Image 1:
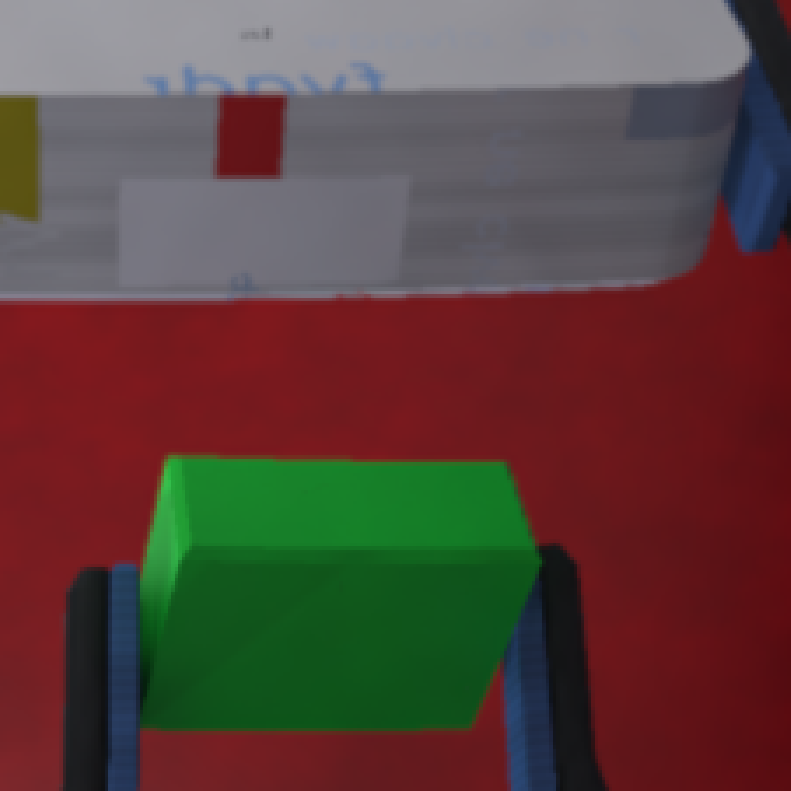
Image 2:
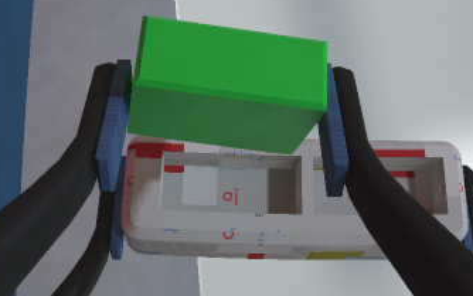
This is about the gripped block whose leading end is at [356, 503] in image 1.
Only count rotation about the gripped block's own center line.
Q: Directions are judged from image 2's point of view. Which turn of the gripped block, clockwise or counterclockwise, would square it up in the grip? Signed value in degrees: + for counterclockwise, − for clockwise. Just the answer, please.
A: 3.5
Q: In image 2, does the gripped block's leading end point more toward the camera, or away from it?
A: away
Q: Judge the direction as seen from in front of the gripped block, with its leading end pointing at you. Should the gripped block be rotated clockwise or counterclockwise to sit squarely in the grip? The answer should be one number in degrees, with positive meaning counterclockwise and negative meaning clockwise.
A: -3.5
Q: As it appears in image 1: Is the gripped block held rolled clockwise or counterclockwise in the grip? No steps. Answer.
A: counterclockwise
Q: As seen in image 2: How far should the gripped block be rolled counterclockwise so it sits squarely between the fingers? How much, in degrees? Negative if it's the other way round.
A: 3.5
